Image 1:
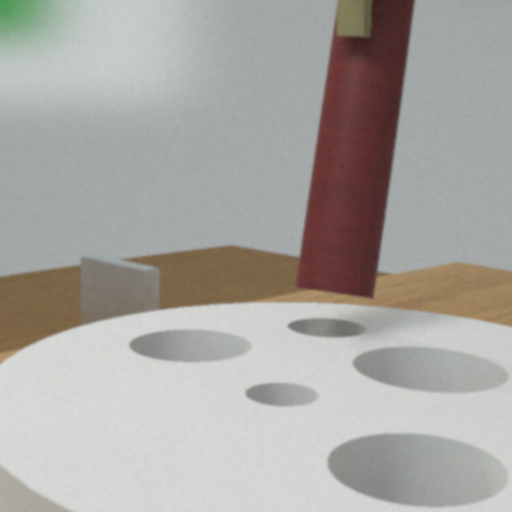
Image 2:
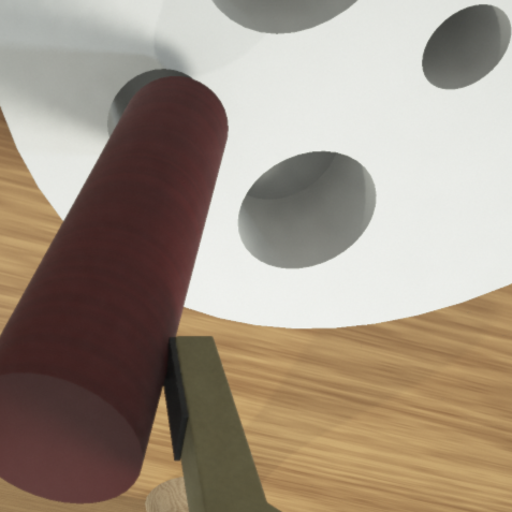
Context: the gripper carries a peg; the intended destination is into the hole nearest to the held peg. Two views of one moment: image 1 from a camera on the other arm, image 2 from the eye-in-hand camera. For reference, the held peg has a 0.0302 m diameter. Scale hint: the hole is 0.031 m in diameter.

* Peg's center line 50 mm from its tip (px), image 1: [352, 163]
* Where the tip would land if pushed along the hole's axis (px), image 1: [332, 330]
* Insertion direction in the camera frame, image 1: [-0.05, 0.96, 0.27]
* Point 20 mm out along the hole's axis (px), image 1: [329, 276]

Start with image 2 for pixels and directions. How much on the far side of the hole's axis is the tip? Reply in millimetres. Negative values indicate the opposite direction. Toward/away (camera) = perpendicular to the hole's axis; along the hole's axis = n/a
-2.8

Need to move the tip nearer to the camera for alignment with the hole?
No
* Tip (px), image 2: [173, 131]
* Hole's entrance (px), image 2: [158, 122]

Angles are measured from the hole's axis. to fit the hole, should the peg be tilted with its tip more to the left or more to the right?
left
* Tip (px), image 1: [334, 293]
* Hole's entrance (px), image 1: [327, 327]
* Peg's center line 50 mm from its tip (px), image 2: [138, 220]
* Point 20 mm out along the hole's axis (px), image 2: [161, 152]
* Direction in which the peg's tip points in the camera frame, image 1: [-0.14, 0.99, 0.07]
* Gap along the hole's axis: 14.7 mm
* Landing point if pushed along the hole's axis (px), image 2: [170, 110]

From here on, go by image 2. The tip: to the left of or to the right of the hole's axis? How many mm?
Right, 4.0 mm

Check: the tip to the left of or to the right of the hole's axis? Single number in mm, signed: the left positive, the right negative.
-4.0

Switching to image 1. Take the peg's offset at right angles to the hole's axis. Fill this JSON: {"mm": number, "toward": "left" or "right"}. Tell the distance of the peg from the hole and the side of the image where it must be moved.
{"mm": 2.0, "toward": "left"}

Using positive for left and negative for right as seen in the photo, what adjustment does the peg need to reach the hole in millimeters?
+2.0 mm

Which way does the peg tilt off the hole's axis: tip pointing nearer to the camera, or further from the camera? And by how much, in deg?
Nearer, 12 degrees
